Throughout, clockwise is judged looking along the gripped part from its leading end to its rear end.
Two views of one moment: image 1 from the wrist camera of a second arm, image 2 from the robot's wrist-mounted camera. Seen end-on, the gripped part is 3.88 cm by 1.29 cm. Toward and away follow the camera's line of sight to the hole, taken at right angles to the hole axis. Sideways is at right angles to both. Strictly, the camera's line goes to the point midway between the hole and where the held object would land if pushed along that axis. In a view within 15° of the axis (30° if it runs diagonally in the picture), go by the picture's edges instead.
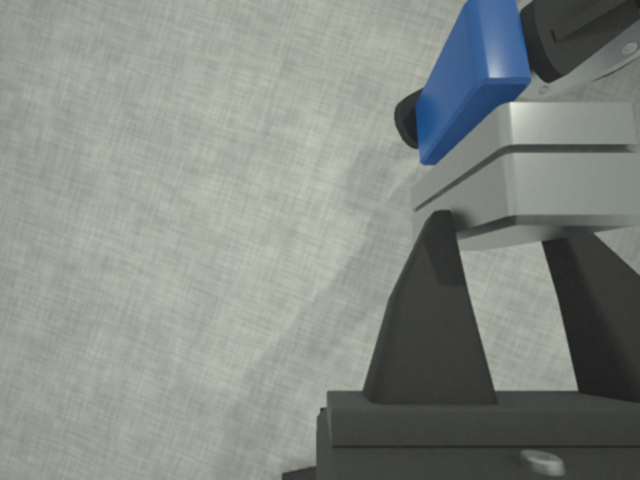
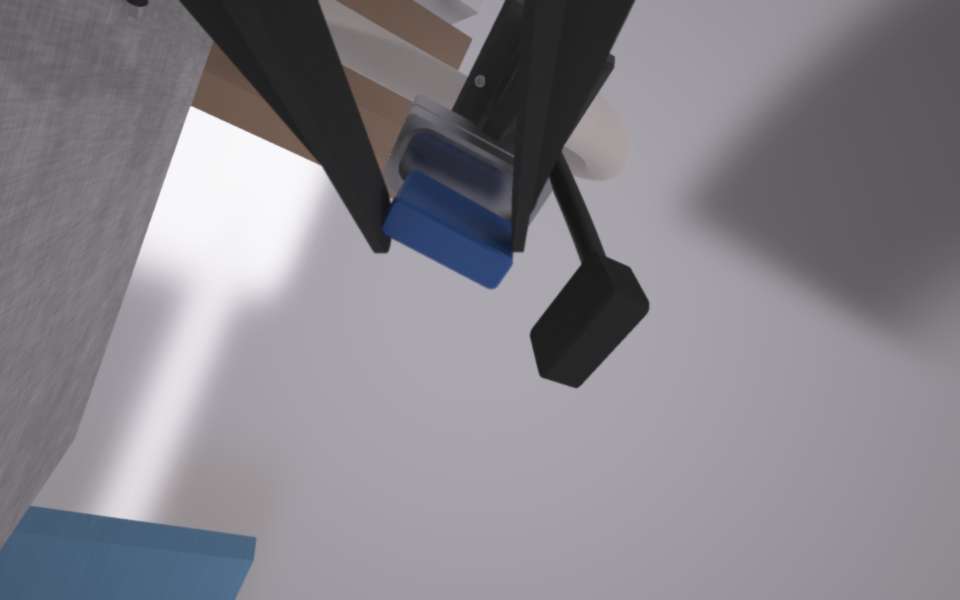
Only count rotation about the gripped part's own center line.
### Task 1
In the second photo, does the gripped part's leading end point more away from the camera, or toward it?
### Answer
Away

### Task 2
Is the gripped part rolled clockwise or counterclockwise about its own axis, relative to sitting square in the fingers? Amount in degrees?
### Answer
30° counterclockwise
